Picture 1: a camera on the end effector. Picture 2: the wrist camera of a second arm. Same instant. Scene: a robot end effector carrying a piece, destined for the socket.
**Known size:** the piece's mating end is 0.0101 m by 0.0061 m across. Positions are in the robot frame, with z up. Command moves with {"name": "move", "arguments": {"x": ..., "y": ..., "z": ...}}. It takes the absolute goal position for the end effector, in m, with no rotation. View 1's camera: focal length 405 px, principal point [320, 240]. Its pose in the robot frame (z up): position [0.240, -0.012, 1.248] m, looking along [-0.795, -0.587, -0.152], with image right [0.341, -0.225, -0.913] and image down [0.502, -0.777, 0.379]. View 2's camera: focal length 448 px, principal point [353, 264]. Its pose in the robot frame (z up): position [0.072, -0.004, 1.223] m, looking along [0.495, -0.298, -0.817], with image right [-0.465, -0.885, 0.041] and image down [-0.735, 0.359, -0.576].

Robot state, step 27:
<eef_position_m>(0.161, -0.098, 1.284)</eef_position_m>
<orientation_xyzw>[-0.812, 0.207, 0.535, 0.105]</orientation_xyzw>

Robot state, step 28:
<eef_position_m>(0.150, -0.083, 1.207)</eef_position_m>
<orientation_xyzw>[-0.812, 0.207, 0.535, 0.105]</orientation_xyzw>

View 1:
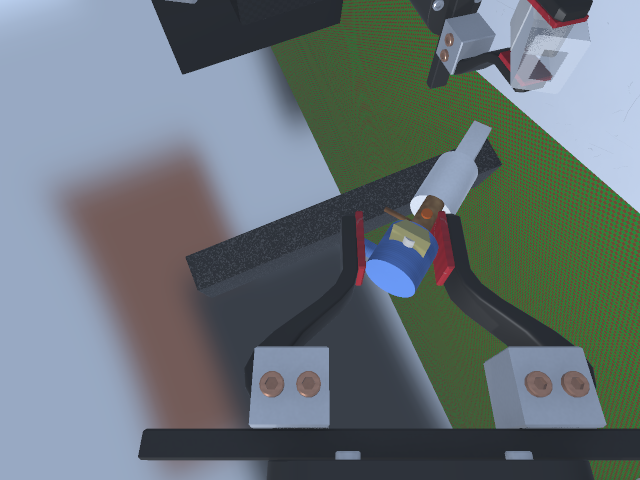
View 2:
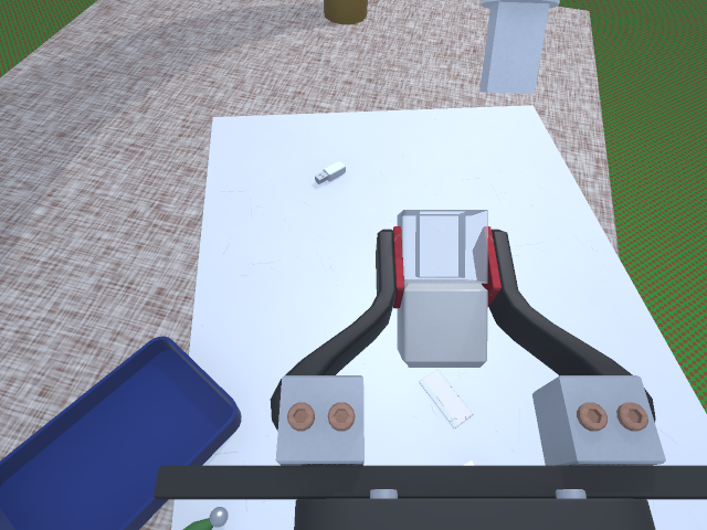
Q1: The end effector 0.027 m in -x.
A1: {"name": "move", "arguments": {"x": 0.123, "y": -0.083, "z": 1.207}}
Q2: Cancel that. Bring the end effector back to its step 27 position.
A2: {"name": "move", "arguments": {"x": 0.161, "y": -0.098, "z": 1.284}}
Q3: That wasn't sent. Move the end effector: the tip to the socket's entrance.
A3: {"name": "move", "arguments": {"x": 0.147, "y": -0.070, "z": 1.177}}
